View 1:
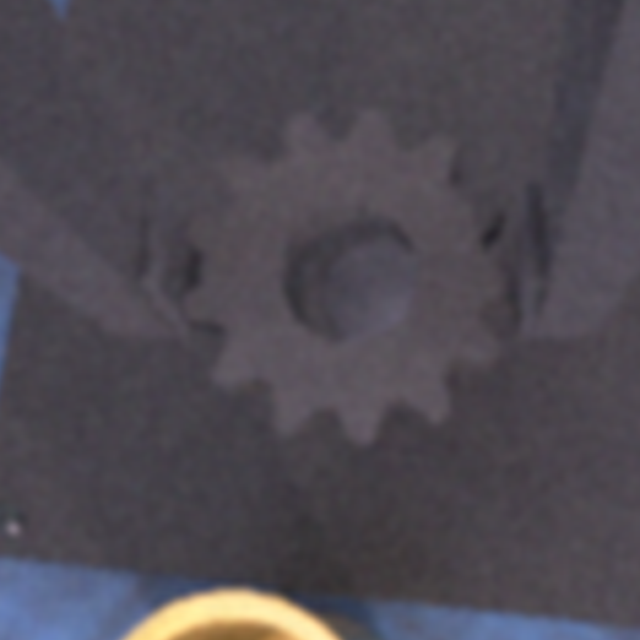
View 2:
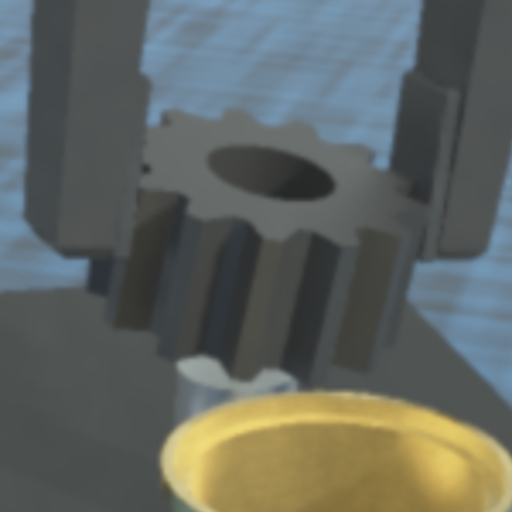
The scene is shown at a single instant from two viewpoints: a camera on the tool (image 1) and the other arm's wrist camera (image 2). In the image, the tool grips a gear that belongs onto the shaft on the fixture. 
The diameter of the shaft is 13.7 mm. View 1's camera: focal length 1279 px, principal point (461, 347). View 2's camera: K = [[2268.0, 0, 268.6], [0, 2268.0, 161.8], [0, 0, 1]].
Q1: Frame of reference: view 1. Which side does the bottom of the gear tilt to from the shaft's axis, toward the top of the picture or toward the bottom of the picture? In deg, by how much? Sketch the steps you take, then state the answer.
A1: Bottom at (361, 292)
10 mm back along its center line: (354, 281)
If it were straight, that would be at (344, 270)
The difference has a component of 11.0 px toward the bottom of the picture
At about 8.77 px/mm, that's 11.0 / 8.77 = 1.3 mm
Its tail end leans asin(1.3 / 10) = 7° that way, so its bottom points toward the top of the picture
So: 7° up
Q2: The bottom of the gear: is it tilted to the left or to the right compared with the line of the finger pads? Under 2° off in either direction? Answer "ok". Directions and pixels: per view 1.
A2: ok
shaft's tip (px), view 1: (380, 294)
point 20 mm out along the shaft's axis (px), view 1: (348, 250)
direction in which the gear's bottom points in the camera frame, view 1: [0.00, 0.08, 1.00]
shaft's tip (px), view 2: (237, 365)
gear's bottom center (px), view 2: (240, 307)
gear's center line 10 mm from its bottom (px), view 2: (258, 227)
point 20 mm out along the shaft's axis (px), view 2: (246, 200)
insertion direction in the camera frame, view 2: [-0.05, 0.95, 0.32]
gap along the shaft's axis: 8.0 mm
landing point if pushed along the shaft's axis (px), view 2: (237, 372)
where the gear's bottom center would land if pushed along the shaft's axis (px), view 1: (373, 308)
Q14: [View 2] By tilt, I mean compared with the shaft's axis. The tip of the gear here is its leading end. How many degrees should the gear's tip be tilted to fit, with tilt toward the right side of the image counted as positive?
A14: 9°
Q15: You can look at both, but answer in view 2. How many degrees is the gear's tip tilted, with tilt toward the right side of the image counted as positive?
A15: -9°
